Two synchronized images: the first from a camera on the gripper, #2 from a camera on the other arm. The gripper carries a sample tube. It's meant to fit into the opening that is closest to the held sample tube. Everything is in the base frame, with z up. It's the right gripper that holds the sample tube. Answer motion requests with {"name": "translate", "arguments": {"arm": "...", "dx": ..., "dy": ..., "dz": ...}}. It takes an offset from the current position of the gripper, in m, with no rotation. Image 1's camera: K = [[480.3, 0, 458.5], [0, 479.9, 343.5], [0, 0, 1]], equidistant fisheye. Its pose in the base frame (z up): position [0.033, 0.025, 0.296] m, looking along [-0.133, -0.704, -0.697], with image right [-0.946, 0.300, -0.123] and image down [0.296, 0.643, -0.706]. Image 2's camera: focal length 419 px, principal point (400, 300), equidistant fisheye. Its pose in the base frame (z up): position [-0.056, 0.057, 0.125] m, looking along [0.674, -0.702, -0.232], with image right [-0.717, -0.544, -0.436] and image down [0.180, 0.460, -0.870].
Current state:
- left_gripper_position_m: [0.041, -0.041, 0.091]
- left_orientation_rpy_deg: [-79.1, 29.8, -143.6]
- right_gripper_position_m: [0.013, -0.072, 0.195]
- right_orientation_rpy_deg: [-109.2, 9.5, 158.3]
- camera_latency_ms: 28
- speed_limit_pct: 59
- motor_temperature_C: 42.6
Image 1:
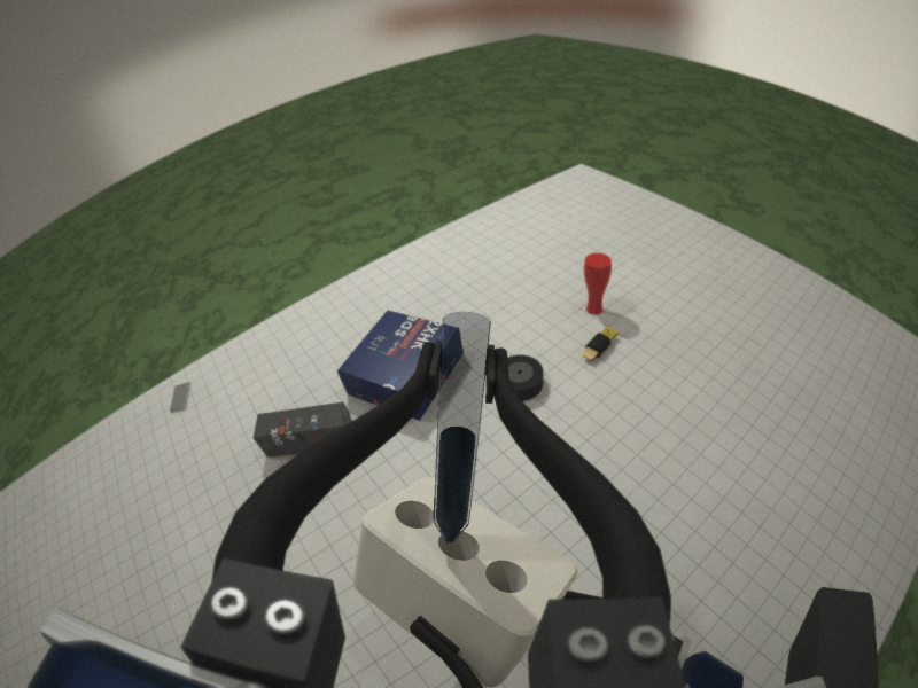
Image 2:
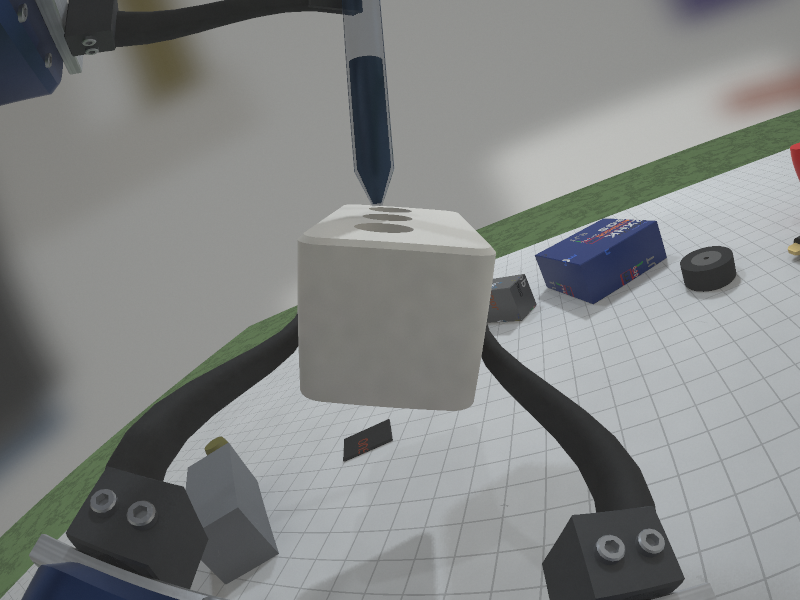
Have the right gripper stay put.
{"name": "translate", "arguments": {"arm": "right", "dx": 0.000, "dy": 0.000, "dz": 0.000}}
